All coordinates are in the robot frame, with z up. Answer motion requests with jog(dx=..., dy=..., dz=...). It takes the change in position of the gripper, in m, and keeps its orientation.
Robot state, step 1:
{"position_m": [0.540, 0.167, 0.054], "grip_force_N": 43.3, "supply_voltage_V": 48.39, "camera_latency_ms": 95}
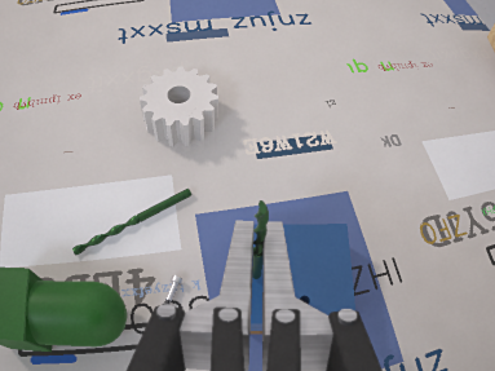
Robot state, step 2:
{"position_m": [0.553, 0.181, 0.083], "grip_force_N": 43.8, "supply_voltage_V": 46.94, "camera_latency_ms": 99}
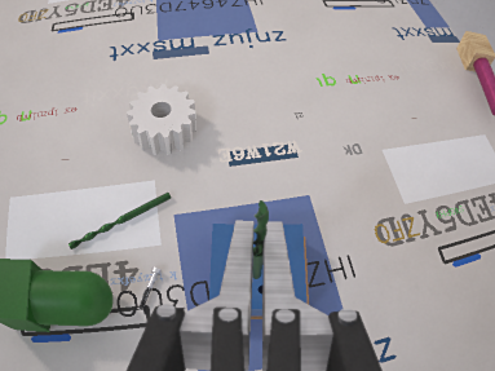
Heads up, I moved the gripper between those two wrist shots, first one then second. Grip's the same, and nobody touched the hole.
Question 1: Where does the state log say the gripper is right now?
[0.553, 0.181, 0.083]

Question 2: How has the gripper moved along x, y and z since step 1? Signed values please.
[0.013, 0.014, 0.029]
